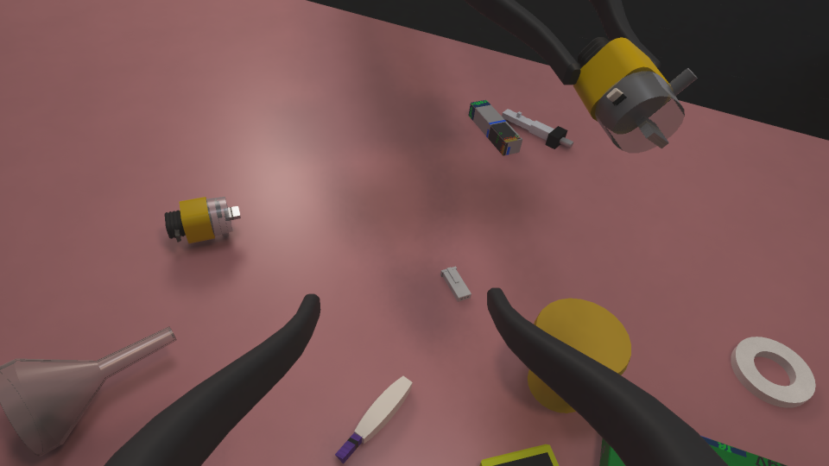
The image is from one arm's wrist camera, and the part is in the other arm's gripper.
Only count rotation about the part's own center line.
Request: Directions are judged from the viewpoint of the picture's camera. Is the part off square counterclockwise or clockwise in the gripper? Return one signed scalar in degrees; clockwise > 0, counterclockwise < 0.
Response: 31
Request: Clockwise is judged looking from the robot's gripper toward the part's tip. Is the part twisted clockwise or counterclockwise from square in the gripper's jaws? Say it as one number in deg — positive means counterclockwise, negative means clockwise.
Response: 31
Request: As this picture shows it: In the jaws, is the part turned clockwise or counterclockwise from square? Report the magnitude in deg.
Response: Clockwise, 31°
